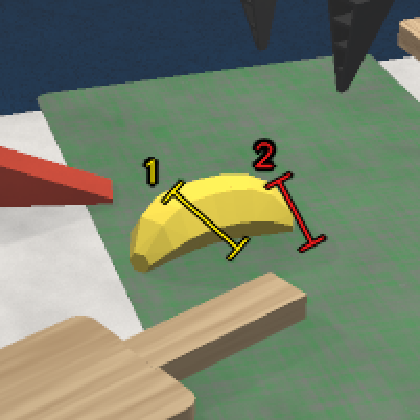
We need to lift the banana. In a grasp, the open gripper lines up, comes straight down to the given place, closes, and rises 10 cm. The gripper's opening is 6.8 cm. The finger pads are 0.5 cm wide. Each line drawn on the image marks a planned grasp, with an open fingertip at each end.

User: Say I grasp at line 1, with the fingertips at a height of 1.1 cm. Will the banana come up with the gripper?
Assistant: Yes
